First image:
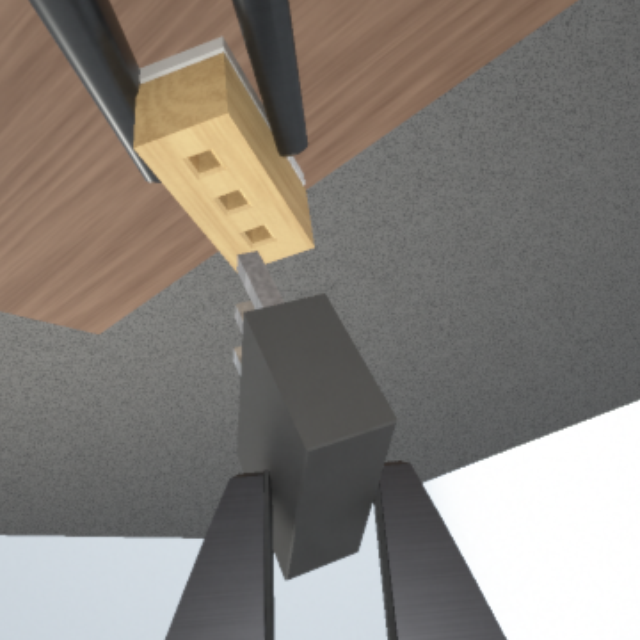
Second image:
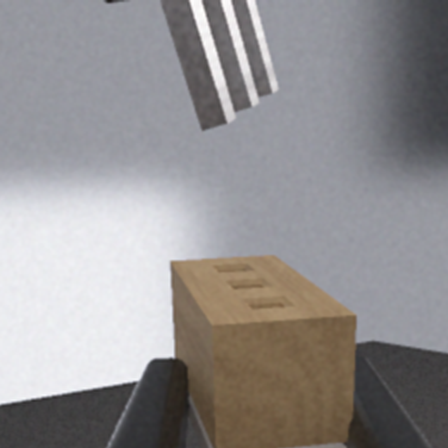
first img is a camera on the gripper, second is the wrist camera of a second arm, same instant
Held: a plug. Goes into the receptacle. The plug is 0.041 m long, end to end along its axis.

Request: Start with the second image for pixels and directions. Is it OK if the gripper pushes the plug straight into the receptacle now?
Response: No. Swing the plug's back end 17° right and 4° away from the camera, pivoting on its leading end. Turn it 29° counterclockwise, as seen from its back end. Shift the plug 2.0 mm toward the camera. Then guide it straight in.
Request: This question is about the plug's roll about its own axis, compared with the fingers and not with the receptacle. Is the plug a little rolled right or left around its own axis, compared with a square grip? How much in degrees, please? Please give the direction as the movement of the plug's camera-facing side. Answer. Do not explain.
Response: Left, 8°
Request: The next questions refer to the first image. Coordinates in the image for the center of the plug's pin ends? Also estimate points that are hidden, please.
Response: (244, 308)
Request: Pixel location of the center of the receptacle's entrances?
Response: (233, 202)
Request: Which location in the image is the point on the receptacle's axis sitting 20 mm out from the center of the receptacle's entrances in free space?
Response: (238, 284)
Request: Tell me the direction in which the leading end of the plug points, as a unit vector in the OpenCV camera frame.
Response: [-0.42, -0.64, 0.64]
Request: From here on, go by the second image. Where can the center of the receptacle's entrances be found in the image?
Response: (248, 283)
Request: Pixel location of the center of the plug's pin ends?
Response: (243, 108)
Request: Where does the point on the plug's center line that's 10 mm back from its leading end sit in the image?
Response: (221, 32)
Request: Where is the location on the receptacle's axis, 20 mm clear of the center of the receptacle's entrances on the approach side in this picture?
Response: (247, 141)
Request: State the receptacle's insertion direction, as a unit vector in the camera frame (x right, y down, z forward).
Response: [0.02, 0.93, 0.38]
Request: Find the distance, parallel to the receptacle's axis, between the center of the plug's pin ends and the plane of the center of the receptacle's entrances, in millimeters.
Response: 24.2 mm
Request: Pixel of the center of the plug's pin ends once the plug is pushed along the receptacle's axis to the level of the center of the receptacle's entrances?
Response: (246, 280)
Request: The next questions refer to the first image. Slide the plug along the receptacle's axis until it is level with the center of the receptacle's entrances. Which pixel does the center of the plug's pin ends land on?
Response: (237, 209)
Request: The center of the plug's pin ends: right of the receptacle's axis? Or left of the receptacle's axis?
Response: Right
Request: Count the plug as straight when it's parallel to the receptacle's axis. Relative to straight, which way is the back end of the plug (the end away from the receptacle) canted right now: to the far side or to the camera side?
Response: Camera side
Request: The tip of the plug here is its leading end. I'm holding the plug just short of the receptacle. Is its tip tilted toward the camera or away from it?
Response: Away from the camera.
